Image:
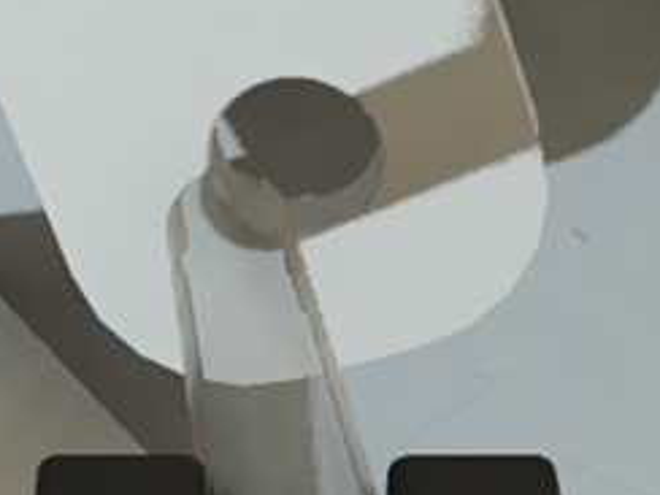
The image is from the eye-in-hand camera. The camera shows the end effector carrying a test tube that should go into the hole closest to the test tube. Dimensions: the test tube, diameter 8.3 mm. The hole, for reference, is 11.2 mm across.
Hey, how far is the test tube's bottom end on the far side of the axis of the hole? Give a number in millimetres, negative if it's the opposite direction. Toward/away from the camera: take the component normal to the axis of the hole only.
4.3
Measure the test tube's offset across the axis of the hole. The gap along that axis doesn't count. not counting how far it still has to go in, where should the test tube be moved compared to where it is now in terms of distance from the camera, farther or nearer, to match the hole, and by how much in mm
nearer, 4.3 mm
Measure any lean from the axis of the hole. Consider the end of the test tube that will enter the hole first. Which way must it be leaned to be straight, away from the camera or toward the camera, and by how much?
Toward the camera, 8°
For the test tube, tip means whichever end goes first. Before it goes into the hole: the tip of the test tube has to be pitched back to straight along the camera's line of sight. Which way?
Toward the lens
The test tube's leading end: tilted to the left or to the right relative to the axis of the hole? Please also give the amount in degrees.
8° left
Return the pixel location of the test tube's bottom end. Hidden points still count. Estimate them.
(227, 224)
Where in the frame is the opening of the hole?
(295, 157)
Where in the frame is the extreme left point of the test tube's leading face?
(171, 219)
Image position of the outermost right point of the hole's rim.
(379, 169)
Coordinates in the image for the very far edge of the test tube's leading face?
(221, 277)
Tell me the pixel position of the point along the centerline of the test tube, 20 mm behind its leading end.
(255, 348)
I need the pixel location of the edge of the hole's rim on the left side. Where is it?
(210, 145)
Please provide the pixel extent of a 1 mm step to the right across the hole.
15.3
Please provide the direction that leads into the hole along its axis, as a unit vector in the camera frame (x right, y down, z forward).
[0.09, -0.34, 0.94]
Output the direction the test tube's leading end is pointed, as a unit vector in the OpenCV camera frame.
[-0.06, -0.23, 0.97]
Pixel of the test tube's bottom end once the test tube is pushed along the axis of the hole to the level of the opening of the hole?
(230, 207)
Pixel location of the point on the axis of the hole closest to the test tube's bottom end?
(293, 173)
